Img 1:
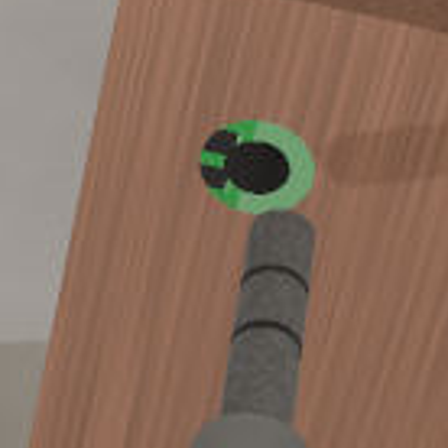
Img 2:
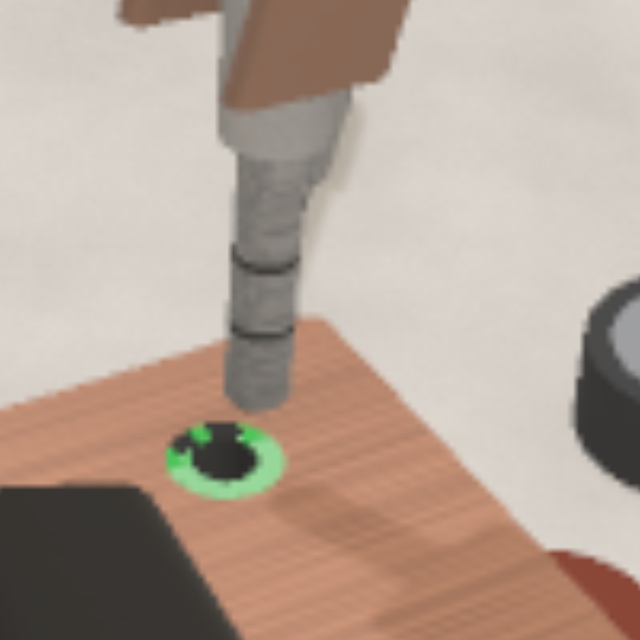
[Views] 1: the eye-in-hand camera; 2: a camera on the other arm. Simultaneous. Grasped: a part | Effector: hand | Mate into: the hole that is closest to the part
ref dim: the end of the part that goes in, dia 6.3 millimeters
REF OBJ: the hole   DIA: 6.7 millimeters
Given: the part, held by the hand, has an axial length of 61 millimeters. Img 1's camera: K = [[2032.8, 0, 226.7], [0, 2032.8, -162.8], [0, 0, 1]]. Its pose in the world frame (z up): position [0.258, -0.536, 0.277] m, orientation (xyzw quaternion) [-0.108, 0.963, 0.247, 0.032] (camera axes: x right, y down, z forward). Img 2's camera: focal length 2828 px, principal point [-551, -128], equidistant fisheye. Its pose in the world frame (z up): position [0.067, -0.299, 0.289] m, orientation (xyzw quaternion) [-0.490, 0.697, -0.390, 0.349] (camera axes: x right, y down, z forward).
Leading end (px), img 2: [256, 398]
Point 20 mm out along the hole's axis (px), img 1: [234, 301]
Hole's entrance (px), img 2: [224, 460]
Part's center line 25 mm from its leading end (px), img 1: [256, 416]

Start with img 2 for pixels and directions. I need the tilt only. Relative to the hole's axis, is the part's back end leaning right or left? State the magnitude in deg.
Right, 0.1°
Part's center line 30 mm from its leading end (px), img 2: [273, 129]
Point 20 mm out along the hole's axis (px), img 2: [235, 292]

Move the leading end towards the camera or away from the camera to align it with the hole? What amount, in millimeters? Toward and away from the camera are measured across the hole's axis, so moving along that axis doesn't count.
Away, 2.4 mm
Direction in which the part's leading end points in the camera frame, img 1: [0.11, -0.47, 0.88]
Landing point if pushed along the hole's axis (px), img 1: [291, 167]
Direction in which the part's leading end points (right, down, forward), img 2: [0.10, 0.89, 0.45]
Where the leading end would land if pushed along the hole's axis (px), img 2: [250, 477]
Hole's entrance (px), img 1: [257, 167]
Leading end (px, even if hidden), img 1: [283, 228]

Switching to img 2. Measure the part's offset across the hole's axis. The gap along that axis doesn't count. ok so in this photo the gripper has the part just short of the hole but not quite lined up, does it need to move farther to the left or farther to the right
farther to the left

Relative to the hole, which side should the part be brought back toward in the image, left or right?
Left

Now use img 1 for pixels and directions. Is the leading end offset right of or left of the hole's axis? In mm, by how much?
Right, 3.4 mm

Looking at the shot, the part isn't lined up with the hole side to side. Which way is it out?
Right
